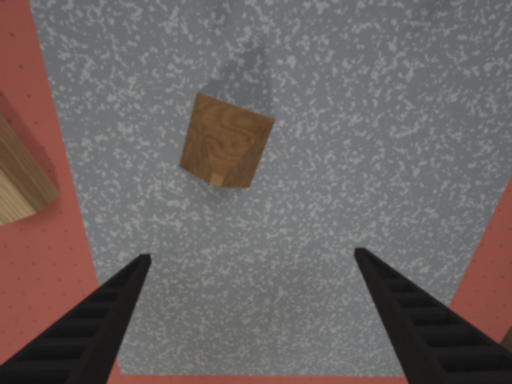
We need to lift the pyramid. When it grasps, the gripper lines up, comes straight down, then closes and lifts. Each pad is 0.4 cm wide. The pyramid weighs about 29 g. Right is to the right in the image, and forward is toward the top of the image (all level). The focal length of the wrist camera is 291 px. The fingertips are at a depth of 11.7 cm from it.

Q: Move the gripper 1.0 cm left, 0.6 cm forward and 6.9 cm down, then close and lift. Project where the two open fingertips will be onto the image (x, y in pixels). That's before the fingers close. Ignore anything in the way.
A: [166, 176] and [301, 172]

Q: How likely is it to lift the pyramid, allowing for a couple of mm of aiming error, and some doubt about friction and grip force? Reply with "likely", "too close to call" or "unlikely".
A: unlikely
